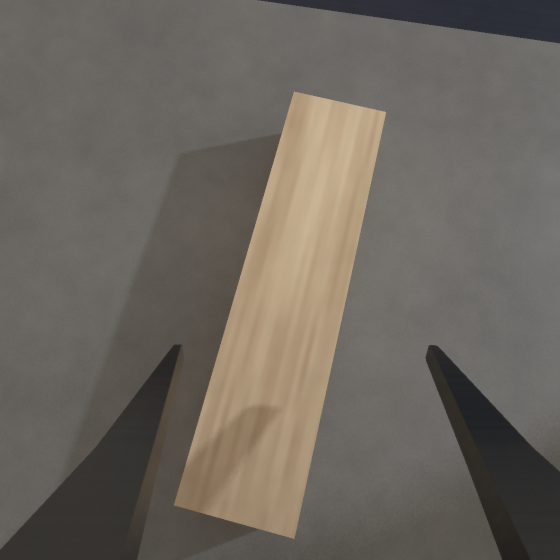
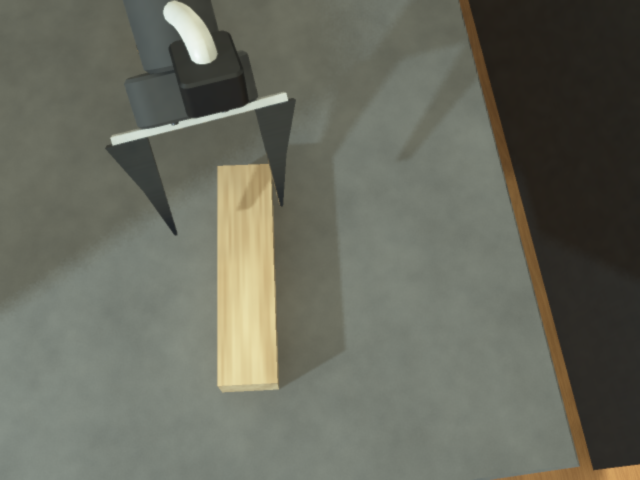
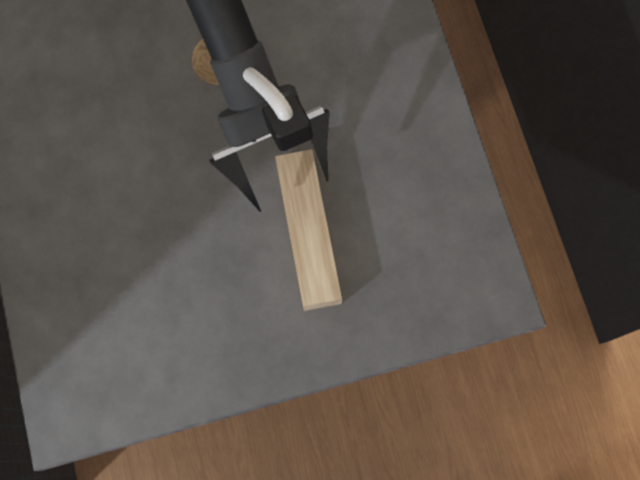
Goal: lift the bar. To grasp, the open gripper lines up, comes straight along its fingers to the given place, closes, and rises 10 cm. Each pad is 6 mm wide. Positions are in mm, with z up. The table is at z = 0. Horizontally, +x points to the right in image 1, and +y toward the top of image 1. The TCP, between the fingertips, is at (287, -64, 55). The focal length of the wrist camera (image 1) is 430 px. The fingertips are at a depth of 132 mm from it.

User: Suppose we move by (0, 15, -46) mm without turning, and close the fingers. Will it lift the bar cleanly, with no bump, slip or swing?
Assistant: Yes

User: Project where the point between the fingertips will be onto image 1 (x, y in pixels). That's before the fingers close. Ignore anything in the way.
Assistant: (296, 328)

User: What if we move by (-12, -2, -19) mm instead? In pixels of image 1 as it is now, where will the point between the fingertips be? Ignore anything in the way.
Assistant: (265, 363)

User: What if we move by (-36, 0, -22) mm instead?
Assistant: (200, 357)
